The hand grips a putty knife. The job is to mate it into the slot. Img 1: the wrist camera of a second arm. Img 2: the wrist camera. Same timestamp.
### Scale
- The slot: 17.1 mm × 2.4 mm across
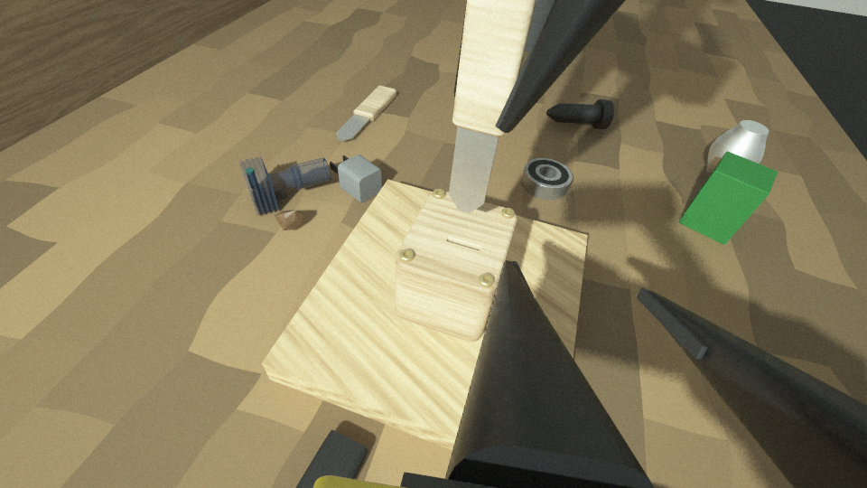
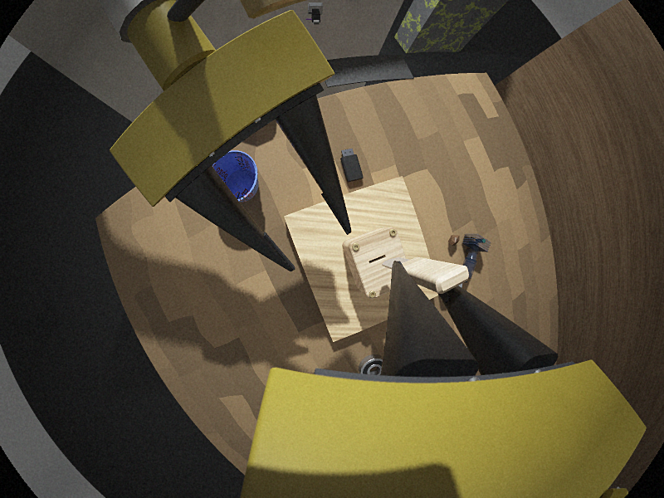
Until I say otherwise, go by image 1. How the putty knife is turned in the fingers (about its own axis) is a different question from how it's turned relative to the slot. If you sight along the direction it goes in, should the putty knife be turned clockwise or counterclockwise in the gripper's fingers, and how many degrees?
Clockwise, 31.8 degrees
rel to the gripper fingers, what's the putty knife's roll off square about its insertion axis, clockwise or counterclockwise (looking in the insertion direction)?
counterclockwise
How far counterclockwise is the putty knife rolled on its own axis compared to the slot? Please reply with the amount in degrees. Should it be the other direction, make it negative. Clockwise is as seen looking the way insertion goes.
-0.6
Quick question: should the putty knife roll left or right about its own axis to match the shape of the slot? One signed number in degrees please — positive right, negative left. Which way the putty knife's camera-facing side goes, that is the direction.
0.6
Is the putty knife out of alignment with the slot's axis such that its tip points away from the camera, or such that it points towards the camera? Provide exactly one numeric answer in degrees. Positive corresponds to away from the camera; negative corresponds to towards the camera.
0.0
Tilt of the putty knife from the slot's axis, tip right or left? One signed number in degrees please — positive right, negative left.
-0.3
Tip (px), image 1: (464, 211)
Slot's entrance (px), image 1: (463, 243)
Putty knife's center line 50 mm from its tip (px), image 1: (481, 112)
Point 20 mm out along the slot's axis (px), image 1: (469, 214)
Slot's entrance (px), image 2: (377, 259)
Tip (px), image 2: (387, 260)
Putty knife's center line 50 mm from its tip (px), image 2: (412, 267)
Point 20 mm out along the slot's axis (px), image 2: (384, 261)
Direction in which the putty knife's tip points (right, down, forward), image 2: [-0.11, -0.04, 0.99]
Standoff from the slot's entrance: 0.0208 m
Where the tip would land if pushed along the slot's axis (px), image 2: (380, 258)
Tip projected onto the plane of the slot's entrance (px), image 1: (458, 241)
